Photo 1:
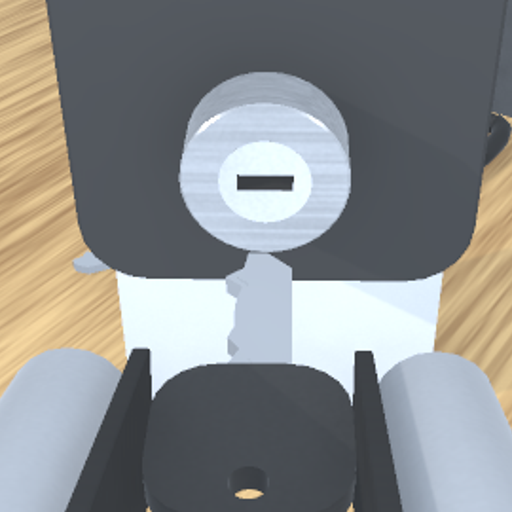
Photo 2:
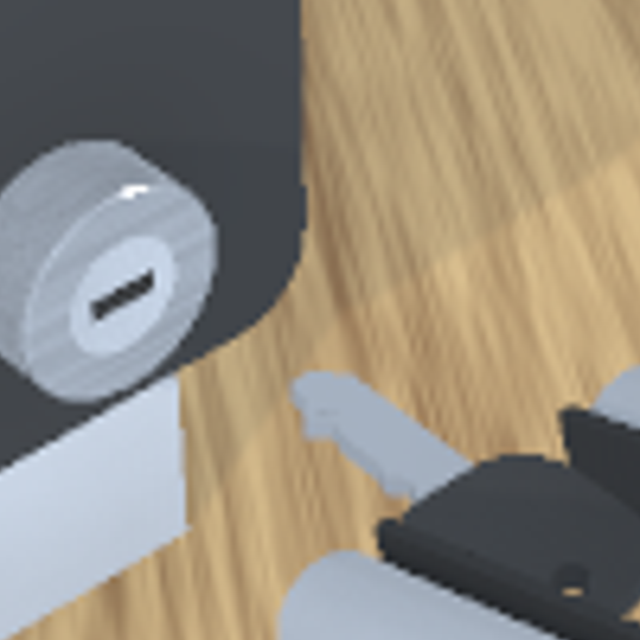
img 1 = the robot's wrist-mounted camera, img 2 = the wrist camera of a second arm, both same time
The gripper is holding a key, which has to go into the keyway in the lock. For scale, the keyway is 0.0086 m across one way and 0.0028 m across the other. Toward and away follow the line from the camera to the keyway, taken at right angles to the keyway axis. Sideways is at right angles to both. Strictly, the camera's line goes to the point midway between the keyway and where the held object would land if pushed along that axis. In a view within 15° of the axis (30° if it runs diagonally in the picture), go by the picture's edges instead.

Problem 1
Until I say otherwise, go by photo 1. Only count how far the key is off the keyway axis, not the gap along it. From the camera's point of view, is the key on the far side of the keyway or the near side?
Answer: The near side

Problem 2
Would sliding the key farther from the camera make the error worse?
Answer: No
